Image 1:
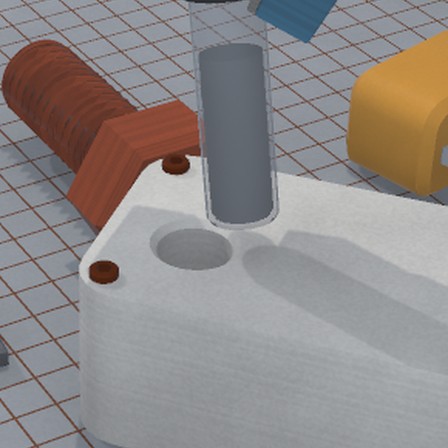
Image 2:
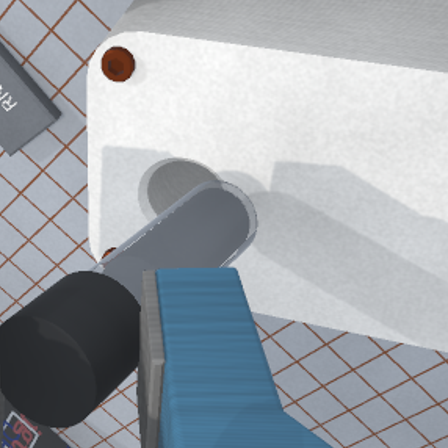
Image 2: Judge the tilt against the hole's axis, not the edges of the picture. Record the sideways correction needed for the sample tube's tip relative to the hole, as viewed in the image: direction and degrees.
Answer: Left, 13.0°
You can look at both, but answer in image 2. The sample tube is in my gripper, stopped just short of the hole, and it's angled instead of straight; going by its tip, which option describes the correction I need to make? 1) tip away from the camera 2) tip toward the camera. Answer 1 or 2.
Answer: 2
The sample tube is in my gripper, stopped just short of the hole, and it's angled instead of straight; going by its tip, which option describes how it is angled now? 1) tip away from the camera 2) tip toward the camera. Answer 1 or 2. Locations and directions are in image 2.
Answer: 1
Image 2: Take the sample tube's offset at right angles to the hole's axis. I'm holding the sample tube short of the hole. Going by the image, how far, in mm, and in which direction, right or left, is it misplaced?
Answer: 7 mm, right
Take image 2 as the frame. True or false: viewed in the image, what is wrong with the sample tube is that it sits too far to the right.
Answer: True
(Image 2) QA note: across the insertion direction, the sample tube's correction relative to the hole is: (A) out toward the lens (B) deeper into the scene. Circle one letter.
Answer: B
